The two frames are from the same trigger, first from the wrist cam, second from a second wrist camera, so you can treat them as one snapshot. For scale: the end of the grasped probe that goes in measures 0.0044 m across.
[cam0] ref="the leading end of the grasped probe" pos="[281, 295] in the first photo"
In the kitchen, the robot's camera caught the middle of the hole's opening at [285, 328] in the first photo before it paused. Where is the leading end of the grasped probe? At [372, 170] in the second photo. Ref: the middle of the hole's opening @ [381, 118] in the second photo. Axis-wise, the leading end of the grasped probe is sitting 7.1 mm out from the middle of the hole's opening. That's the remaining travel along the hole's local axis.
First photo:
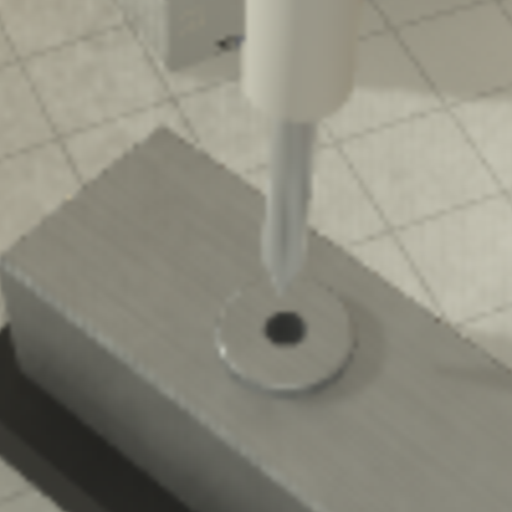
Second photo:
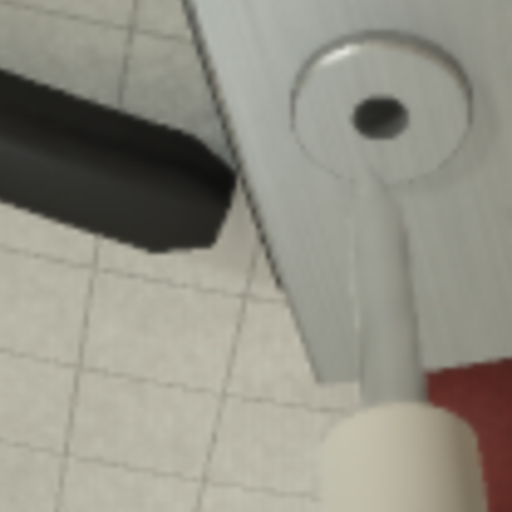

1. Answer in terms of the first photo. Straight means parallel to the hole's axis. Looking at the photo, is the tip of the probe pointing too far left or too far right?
It's pointing too far left.
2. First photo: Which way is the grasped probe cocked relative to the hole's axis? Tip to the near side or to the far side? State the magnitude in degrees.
2° to the near side
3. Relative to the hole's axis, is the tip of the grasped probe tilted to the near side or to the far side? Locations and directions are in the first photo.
near side
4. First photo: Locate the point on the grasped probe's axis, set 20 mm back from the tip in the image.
[291, 168]
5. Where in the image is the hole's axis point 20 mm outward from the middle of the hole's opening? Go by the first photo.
[285, 216]
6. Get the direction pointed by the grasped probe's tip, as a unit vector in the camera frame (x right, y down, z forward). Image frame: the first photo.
[-0.06, 0.43, 0.90]
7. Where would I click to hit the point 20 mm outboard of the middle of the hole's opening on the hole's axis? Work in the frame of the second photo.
[379, 271]
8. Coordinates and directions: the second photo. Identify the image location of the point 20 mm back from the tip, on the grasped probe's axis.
[387, 336]
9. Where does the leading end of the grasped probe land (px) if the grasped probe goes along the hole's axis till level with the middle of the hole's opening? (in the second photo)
[373, 120]
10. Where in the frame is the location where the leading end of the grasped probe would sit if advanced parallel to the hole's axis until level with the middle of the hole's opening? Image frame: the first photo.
[281, 332]
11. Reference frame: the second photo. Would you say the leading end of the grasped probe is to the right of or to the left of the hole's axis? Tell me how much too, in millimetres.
0.7 mm left
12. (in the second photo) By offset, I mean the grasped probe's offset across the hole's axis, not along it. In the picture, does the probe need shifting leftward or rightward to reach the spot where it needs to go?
It needs shifting rightward.
